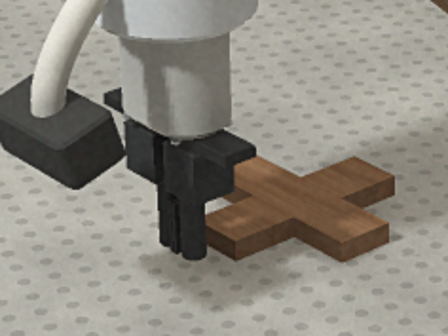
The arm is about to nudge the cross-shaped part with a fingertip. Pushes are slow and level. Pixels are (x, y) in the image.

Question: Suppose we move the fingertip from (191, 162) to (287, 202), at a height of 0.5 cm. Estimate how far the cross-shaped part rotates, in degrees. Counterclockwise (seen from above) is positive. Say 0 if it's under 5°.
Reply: 0
